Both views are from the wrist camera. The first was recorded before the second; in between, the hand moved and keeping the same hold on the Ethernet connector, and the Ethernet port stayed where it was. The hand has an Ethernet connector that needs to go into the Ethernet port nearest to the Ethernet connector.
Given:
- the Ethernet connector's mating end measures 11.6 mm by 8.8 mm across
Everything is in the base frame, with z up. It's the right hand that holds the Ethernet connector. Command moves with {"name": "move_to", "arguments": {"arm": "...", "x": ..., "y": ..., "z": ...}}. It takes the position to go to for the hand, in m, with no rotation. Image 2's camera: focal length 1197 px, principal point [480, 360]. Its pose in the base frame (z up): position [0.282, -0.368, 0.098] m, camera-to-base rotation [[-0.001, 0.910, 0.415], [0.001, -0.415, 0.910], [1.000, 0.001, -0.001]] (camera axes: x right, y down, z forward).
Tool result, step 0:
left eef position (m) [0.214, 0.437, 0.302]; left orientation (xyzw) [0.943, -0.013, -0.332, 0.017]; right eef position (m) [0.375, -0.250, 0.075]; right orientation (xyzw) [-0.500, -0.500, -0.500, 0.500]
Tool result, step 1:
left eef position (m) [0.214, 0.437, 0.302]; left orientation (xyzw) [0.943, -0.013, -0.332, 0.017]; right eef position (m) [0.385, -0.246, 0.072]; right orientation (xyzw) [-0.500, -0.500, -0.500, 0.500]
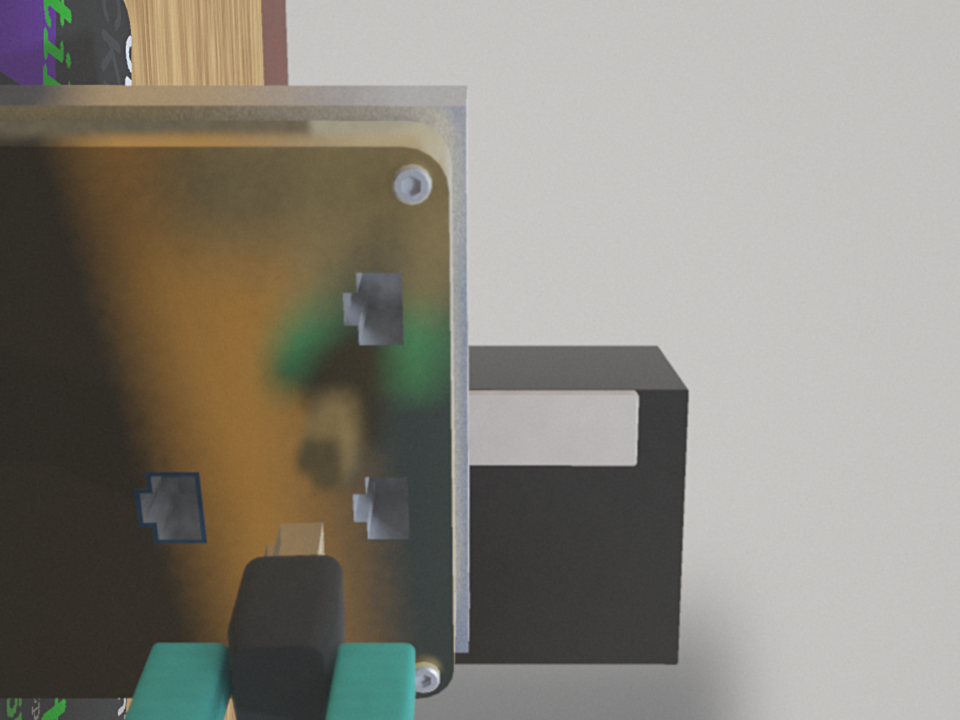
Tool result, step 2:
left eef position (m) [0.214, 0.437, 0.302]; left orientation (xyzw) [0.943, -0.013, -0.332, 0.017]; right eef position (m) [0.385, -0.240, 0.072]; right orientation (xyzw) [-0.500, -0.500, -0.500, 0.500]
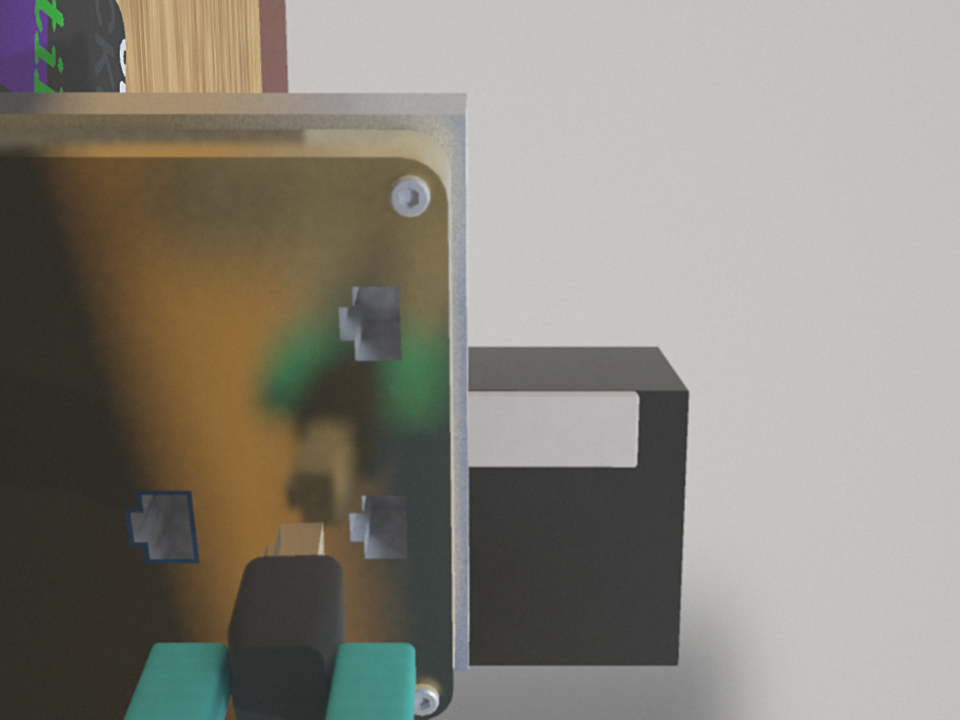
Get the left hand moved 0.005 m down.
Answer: {"name": "move_to", "arguments": {"arm": "left", "x": 0.214, "y": 0.437, "z": 0.297}}
